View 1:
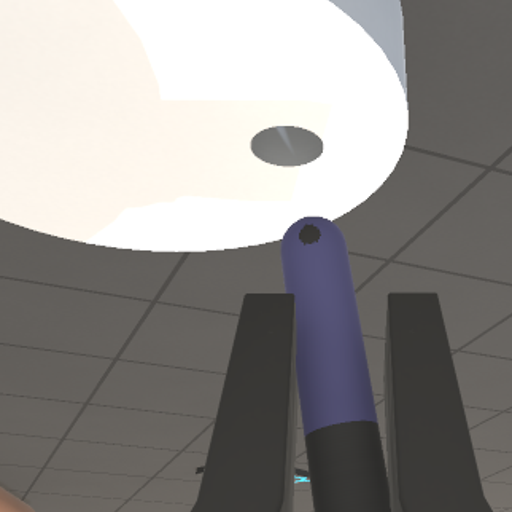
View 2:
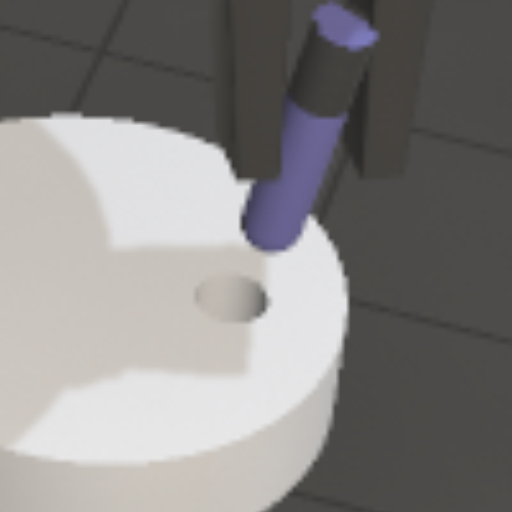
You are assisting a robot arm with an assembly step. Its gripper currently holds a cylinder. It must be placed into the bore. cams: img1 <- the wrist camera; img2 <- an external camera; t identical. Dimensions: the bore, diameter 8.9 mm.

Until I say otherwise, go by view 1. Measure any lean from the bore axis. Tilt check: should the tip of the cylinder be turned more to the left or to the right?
right
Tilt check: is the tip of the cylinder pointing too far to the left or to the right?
left
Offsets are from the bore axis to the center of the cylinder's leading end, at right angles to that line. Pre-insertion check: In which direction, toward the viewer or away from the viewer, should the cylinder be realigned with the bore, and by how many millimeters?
Toward the viewer, 0.8 mm
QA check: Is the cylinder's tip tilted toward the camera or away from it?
The tip is tilted 2.2° toward the camera.
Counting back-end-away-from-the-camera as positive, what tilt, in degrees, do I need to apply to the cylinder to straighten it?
-2.2 degrees
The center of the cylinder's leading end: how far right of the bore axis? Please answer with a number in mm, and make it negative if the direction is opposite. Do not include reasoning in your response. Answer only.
+2.9
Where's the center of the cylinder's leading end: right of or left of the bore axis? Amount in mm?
Right, 2.9 mm
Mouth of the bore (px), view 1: [287, 146]
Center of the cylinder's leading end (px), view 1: [309, 220]
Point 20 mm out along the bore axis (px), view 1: [280, 302]
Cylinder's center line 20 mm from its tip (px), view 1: [335, 393]
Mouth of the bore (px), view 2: [231, 298]
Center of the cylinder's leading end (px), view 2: [264, 243]
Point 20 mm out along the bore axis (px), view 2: [248, 171]
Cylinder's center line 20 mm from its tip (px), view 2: [309, 120]
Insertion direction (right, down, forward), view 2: [-0.08, 0.75, 0.65]
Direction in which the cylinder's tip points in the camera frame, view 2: [-0.24, 0.72, 0.65]
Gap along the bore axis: 9.5 mm
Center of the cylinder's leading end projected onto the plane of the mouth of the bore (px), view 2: [256, 303]
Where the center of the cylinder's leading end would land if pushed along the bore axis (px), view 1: [310, 151]
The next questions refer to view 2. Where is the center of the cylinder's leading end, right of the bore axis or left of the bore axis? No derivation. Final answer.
Right
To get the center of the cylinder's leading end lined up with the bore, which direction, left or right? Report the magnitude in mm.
Left, 3.0 mm
